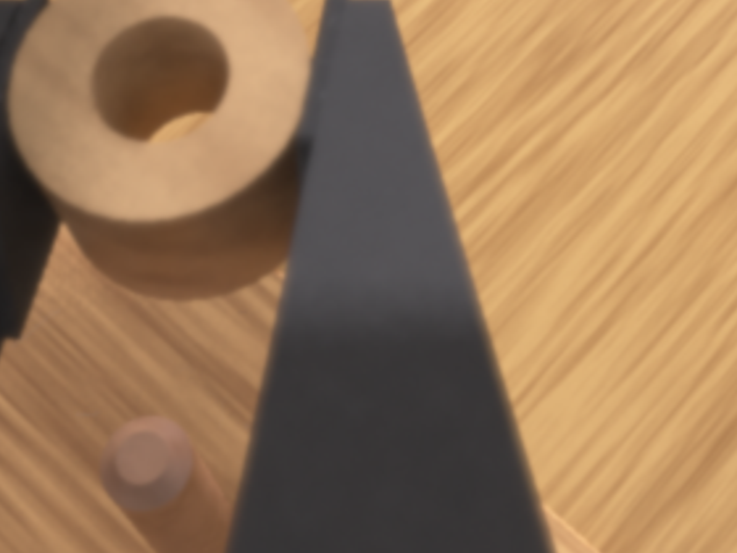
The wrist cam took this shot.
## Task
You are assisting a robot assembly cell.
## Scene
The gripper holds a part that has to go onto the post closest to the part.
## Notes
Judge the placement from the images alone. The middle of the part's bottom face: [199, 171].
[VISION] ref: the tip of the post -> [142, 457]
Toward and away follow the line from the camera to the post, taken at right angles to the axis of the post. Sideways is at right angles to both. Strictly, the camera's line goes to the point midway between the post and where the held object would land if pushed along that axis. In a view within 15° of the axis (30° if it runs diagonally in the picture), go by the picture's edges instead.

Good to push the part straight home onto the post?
No. Shift the part 12.2 mm left and 3.5 mm towards the camera. Then slide it straight on.
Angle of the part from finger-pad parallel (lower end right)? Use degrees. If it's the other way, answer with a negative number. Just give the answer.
0
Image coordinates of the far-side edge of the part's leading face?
[139, 68]
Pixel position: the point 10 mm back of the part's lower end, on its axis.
[171, 104]
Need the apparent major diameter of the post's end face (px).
56 px
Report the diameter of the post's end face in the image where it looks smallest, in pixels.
49 px
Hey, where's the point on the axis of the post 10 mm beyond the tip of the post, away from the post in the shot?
[115, 418]
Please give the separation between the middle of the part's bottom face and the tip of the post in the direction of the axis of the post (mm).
30.9 mm
